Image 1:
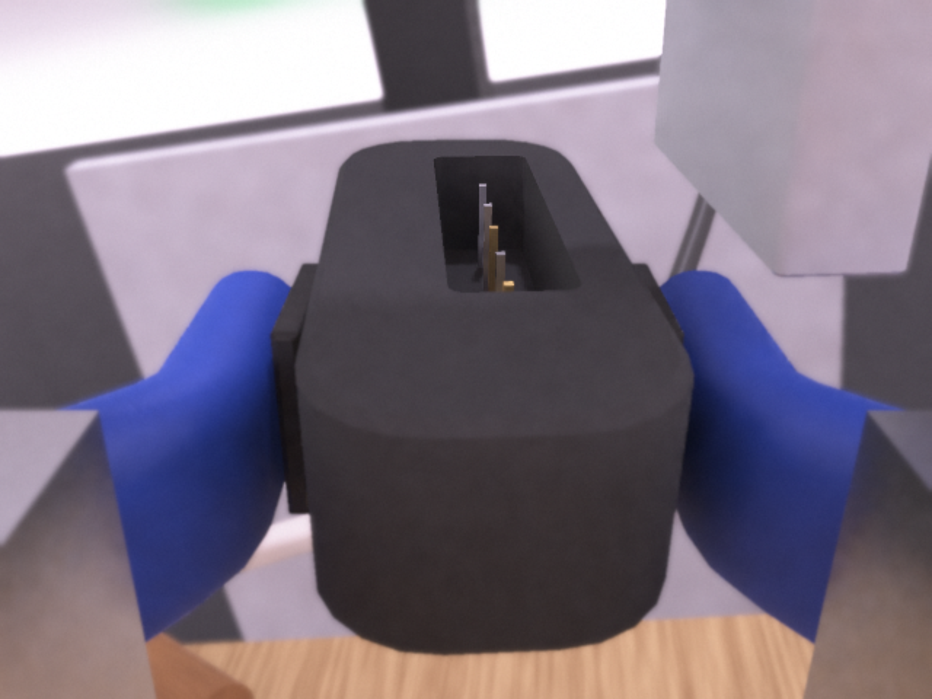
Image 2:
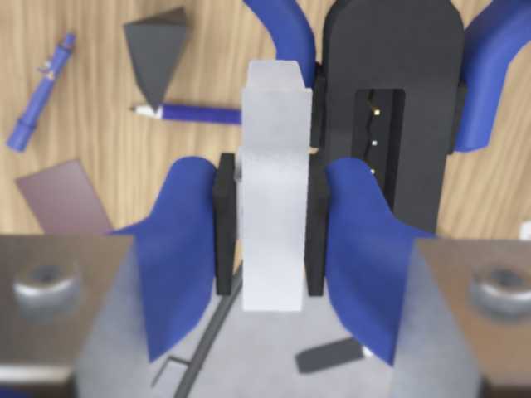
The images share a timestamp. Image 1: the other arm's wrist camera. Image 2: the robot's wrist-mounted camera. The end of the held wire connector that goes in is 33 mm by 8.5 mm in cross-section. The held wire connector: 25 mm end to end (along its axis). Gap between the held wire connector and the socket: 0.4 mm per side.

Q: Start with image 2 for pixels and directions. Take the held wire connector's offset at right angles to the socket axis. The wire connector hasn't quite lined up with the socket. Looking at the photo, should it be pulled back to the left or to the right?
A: It should be pulled back to the right.
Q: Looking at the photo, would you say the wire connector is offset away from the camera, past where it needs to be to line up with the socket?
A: No
